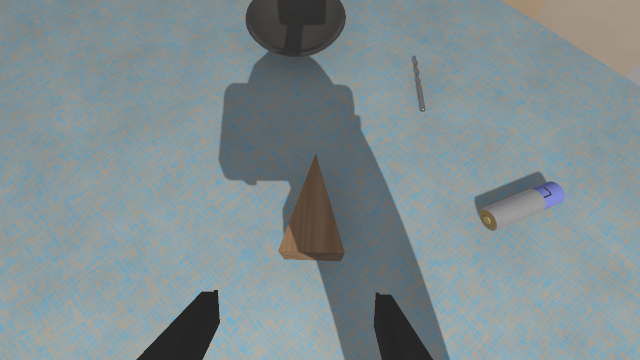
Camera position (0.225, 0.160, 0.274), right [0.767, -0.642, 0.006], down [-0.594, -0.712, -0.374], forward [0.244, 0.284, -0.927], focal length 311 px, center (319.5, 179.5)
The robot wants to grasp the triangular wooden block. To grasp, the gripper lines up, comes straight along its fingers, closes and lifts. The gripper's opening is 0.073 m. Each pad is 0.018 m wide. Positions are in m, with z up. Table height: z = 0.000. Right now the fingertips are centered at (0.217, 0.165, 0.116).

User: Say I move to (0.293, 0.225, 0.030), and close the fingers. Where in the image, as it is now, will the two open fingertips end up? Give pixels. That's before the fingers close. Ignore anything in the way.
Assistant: (286, 184) and (373, 185)

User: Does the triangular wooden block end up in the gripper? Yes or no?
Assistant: Yes

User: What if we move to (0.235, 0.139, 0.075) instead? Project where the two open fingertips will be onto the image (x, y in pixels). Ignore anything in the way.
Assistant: (290, 321) and (415, 323)

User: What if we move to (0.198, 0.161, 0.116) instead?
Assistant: (189, 342) and (350, 345)
